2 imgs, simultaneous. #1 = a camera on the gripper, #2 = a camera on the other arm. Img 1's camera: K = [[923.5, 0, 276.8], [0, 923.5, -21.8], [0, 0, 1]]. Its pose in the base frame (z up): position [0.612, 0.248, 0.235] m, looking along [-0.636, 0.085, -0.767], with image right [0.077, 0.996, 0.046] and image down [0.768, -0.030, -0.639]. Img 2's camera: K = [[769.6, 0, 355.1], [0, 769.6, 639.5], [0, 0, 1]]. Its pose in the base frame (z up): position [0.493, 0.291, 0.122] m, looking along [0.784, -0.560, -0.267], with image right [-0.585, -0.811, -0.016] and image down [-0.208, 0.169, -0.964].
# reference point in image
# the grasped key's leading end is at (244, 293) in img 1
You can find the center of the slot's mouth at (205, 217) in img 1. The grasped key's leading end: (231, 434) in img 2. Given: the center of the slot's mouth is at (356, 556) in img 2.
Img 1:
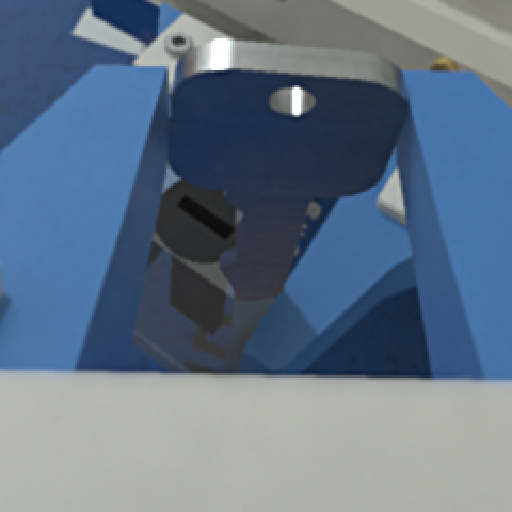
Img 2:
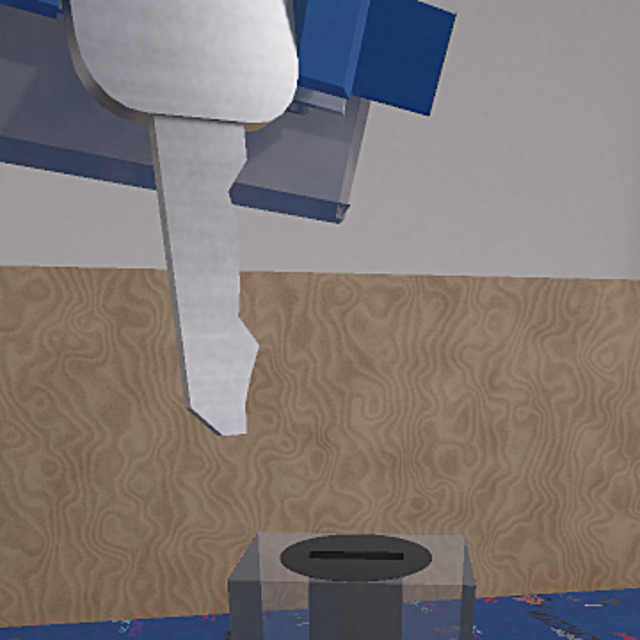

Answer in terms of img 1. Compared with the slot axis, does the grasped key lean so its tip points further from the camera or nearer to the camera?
further

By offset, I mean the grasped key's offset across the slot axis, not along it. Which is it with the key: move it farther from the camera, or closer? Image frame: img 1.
Move it farther from the camera, 16 mm.

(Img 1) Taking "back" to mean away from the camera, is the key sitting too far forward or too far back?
too far forward

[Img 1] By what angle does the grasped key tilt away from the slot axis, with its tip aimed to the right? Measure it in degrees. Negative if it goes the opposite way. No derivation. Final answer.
-0.9

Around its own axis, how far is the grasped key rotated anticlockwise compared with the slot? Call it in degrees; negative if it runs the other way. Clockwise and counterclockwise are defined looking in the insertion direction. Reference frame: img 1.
34.0

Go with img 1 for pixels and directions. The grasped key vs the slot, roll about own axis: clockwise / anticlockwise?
anticlockwise

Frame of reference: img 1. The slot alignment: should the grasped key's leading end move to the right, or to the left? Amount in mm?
left, 7 mm

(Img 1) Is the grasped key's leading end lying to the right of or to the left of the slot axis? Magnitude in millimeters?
right, 7 mm
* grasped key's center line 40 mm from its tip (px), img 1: (285, 117)
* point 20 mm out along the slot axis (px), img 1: (214, 130)
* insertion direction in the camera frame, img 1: [-0.11, 0.74, 0.67]
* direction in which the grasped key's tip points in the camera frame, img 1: [-0.12, 0.66, 0.75]
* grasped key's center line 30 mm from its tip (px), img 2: (193, 100)
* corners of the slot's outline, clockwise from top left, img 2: (310, 551), (403, 553), (403, 560), (307, 558)
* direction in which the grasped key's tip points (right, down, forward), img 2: [0.06, 0.94, 0.32]
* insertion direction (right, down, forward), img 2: [0.00, 0.91, 0.41]
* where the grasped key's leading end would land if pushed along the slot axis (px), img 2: (237, 523)
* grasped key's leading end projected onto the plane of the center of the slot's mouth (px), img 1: (238, 330)
